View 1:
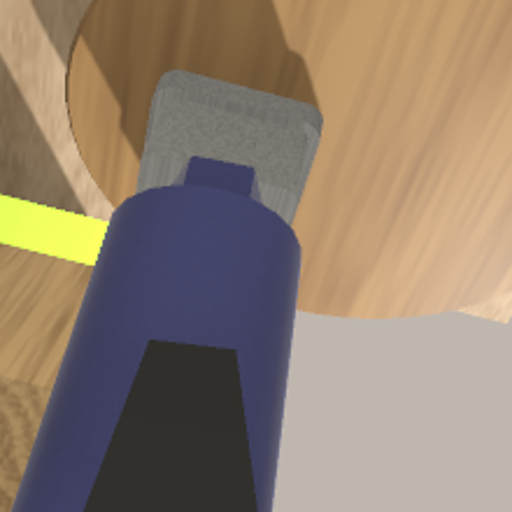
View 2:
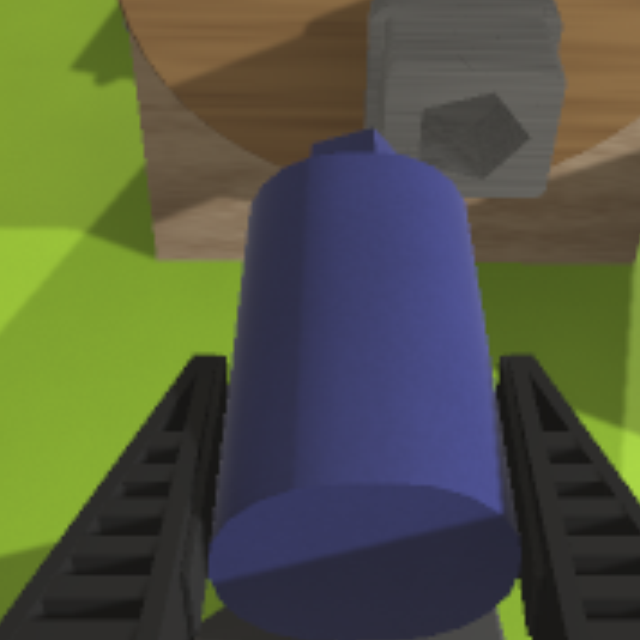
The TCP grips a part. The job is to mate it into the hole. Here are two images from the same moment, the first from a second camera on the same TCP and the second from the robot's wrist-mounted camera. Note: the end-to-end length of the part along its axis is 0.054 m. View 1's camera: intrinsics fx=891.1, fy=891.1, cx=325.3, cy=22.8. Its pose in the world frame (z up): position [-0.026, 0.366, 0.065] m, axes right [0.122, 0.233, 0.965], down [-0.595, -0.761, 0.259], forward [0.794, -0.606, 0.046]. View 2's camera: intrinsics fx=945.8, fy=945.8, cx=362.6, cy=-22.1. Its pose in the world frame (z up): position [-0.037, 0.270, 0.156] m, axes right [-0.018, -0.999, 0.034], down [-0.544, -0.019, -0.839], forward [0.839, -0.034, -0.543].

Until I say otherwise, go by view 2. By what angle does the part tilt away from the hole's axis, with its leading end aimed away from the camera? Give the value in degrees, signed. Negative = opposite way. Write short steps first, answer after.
If it were straight, the part would be seen about 44° from end-on
It's seen about 41° from end-on
Its rear end leans 44 - 41 = 3° nearer to the camera, so its leading end points further from the camera
Answer: 3

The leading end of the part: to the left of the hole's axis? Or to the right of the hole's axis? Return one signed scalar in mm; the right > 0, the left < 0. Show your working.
Leading end at (356, 166), hole at (469, 137)
Gap along the axis ≈ 6.8 mm
Pushed straight in, it lands at (356, 133)
Its miss has a component of 112.9 px to the left
Scale that way ≈ 6.79 px/mm
Offset = 112.9 / 6.79 = 16.6 mm
Answer: -16.6

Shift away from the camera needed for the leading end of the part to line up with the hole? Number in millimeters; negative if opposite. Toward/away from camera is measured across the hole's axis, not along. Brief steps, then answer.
View 2: leading end at (356, 166), hole at (469, 137)
View 1: leading end at (218, 189), hole at (207, 224)
Let g be the gap along the axis, d the offset away from view 2's camera, and s the offset to the right in view 2
s ≈ -16.6 mm
In view 2 it looks 1.7 mm out along the axis: 0.68 g + 0.73 d + 0.06 s = 1.7
In view 1 it looks 0.0 mm across the axis (right is positive): -0.99 d + 0.16 s = 0.0
Solving: g = 6.8 mm, d = -2.7 mm
Answer: 2.7
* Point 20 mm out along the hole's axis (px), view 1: (176, 332)
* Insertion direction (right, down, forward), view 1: [0.12, -0.60, 0.79]
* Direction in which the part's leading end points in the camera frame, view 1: [0.07, -0.61, 0.79]
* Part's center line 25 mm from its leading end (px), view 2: (359, 309)
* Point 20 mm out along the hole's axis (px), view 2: (487, 242)
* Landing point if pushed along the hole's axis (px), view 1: (227, 155)

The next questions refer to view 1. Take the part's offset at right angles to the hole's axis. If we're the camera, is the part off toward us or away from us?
toward us
